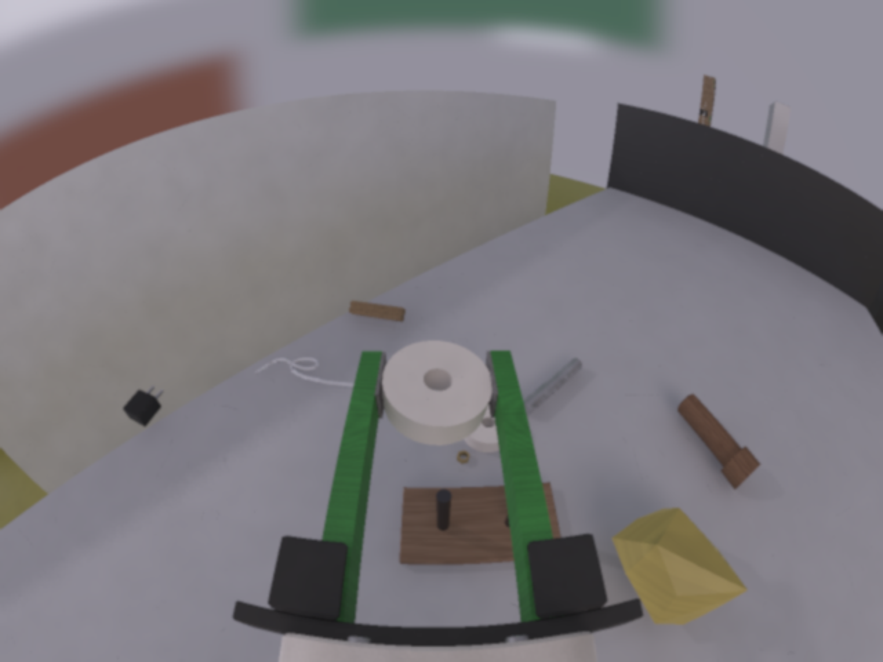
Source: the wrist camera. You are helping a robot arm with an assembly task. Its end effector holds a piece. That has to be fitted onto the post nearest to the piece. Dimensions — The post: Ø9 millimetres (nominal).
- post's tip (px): (443, 495)
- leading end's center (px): (434, 400)
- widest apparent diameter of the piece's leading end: 102 px
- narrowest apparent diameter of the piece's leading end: 82 px
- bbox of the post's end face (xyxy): [436, 488, 451, 502]
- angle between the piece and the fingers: 83 degrees
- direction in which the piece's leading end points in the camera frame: [-0.08, 0.73, 0.68]
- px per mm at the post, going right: 1.7
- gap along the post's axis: 80.9 mm
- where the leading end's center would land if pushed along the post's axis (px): (435, 489)
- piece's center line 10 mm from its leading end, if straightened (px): (434, 383)
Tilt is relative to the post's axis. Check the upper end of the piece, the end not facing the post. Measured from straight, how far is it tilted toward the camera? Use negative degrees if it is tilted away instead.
5°
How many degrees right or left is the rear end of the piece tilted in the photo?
5° right.
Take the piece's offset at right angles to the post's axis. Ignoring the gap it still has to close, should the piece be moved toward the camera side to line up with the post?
Yes
